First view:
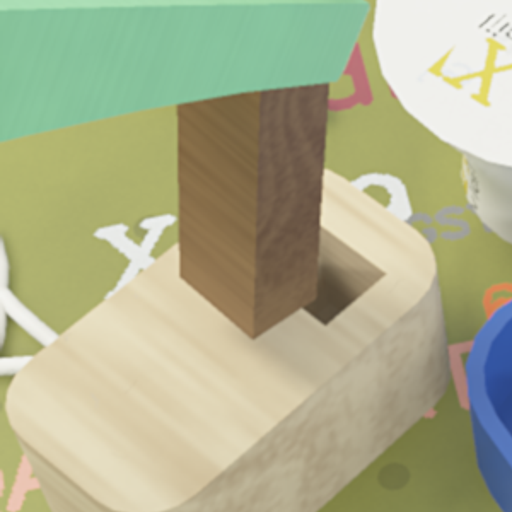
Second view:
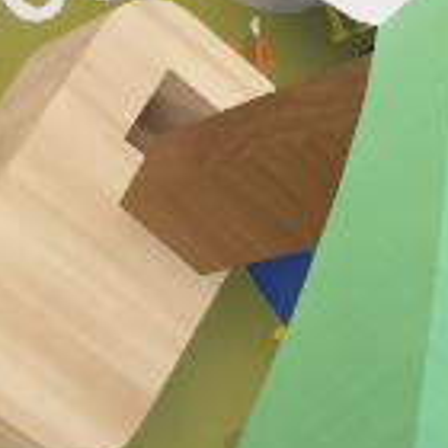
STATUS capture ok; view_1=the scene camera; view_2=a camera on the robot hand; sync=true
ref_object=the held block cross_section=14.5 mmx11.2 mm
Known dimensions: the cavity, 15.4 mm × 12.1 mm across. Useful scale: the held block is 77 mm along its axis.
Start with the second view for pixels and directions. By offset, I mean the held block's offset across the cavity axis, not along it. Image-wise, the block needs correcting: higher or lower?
Higher
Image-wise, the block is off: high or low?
Low
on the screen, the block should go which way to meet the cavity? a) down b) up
b
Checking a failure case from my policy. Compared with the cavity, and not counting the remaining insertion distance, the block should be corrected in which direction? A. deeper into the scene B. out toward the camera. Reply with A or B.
A
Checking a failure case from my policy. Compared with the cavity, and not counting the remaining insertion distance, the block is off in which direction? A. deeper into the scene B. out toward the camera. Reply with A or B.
B
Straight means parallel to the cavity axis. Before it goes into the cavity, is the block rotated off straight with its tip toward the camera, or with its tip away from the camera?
It's rotated with its tip toward the camera.
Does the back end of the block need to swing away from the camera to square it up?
No
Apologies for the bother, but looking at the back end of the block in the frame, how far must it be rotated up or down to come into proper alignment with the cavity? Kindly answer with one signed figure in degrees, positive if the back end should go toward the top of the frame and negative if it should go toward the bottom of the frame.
-3.0°
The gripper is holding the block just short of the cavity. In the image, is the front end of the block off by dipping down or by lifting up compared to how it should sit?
down
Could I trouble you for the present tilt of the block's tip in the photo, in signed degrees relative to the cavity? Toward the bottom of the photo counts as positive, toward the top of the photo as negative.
+3.0°
